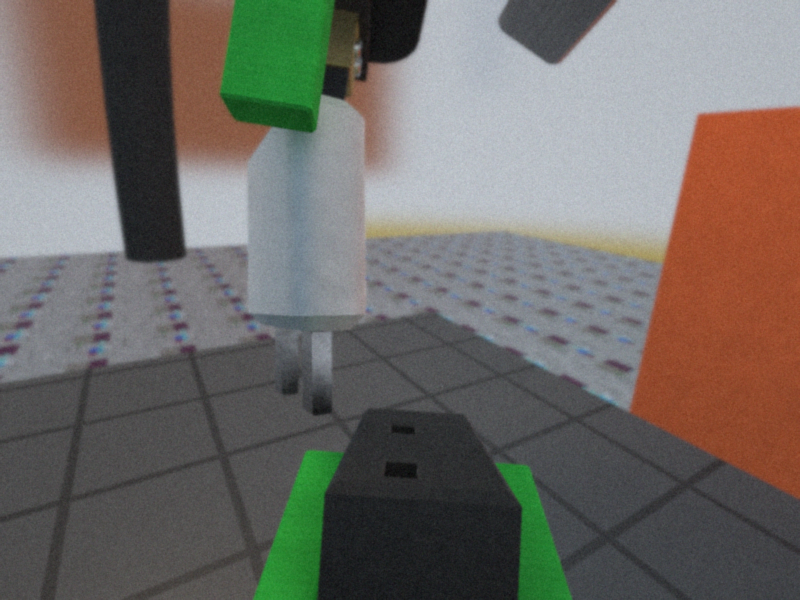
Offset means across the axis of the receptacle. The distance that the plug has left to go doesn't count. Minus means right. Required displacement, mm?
-19.8 mm
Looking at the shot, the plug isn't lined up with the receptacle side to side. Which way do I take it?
Right
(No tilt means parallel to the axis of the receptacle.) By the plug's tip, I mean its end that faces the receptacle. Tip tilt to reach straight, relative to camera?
2° toward the camera.
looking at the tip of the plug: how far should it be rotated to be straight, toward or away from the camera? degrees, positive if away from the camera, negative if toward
-2°
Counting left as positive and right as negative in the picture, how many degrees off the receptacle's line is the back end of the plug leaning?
4°
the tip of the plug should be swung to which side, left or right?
left
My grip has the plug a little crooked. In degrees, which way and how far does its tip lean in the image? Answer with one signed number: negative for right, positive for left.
-4°
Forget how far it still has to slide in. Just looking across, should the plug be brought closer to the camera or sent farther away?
closer
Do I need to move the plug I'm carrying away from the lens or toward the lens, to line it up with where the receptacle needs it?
I need to move it toward the lens.
